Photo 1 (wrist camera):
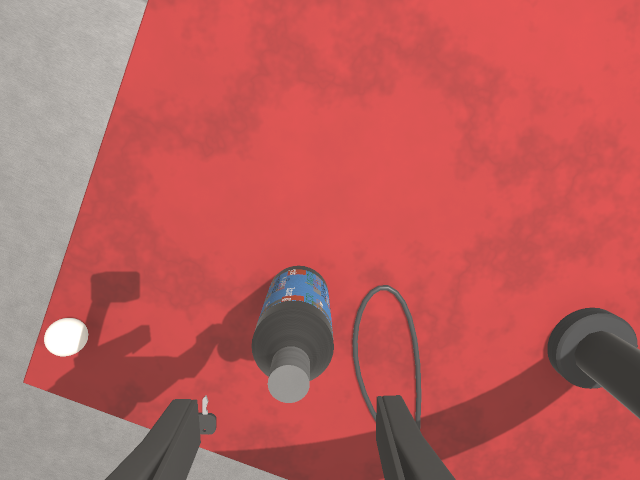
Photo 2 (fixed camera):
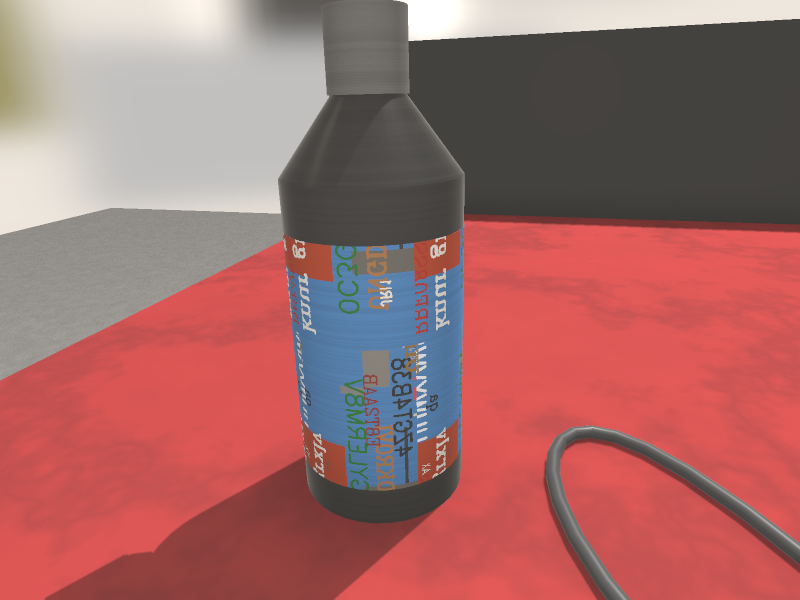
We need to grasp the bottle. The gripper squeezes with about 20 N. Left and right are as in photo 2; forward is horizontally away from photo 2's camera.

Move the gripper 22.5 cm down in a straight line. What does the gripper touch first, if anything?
Nothing
